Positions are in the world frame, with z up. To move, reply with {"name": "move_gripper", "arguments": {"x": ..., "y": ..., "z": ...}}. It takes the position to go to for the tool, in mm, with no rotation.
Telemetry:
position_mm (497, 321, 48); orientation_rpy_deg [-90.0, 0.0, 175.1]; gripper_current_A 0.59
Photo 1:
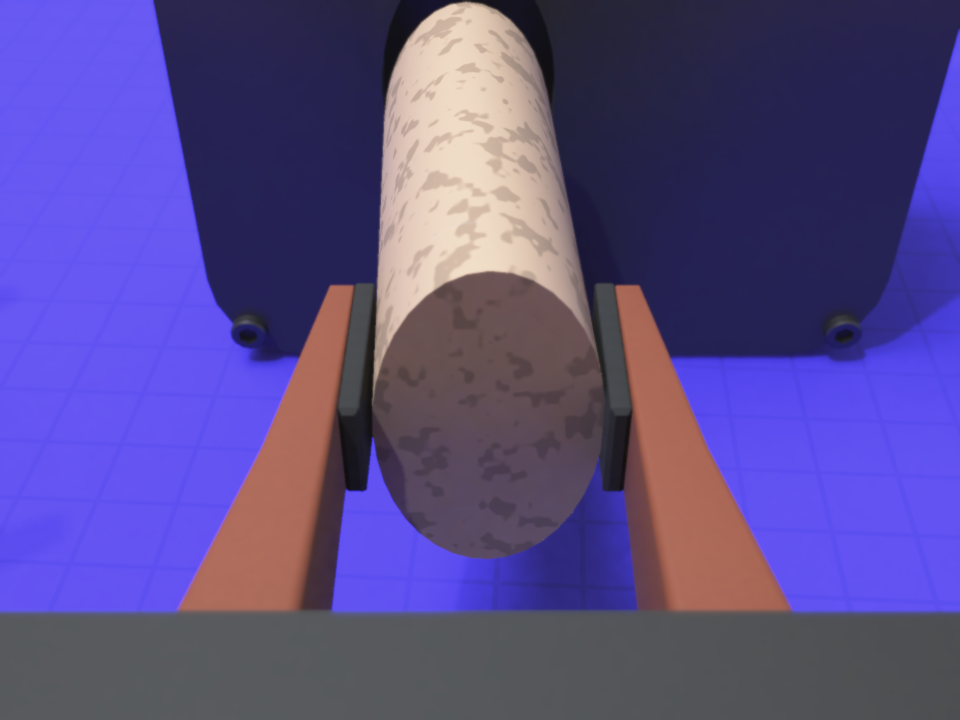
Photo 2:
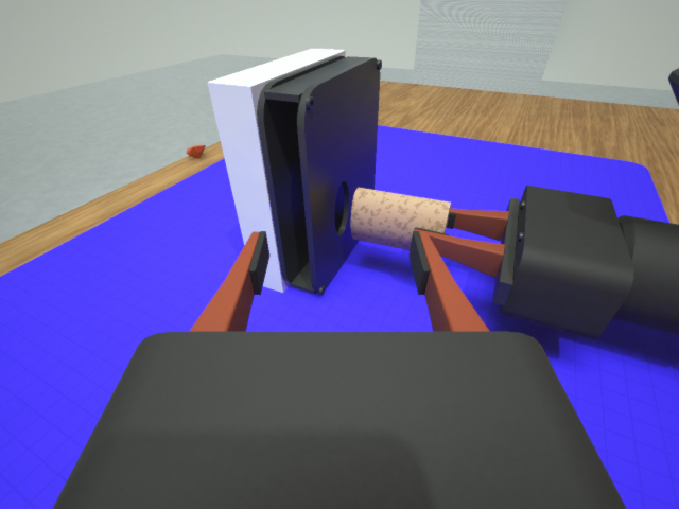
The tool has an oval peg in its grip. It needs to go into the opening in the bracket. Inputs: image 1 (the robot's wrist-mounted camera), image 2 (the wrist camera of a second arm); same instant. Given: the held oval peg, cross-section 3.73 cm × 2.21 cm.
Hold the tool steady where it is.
{"name": "move_gripper", "arguments": {"x": 497, "y": 321, "z": 48}}
